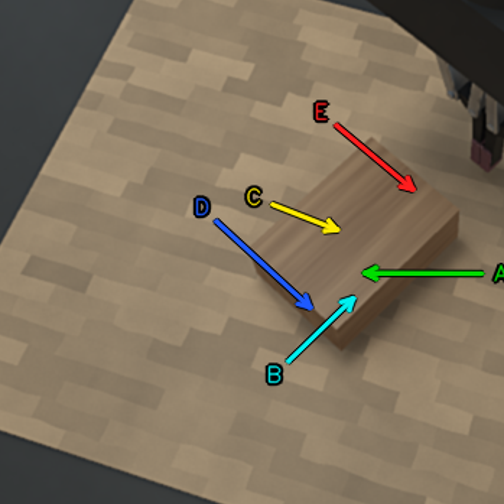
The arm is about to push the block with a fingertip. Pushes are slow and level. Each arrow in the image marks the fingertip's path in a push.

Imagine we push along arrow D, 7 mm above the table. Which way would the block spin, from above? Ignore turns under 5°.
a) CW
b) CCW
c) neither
b
